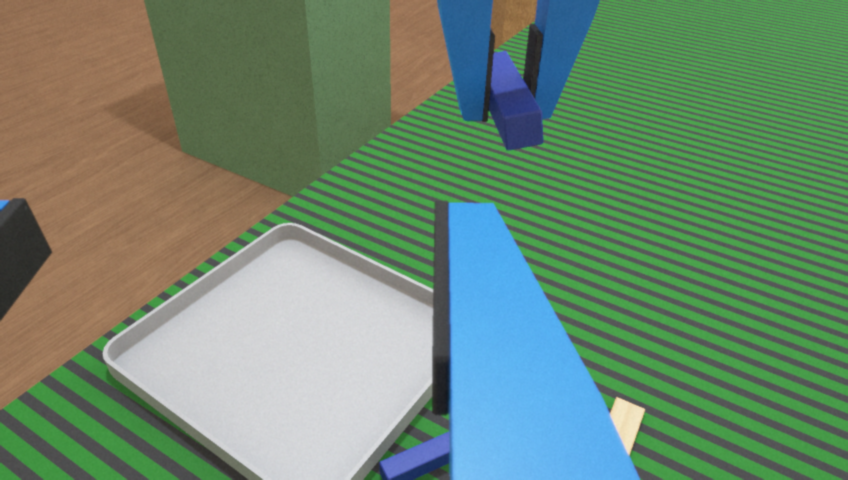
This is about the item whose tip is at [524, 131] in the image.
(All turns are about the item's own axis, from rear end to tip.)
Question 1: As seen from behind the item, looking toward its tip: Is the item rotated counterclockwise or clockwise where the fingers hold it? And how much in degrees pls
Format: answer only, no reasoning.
10° clockwise
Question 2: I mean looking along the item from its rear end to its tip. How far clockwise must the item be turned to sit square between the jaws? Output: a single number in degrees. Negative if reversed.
-10
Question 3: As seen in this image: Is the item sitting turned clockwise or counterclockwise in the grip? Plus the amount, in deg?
10° counterclockwise
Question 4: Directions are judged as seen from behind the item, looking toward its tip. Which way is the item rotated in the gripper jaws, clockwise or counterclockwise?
clockwise
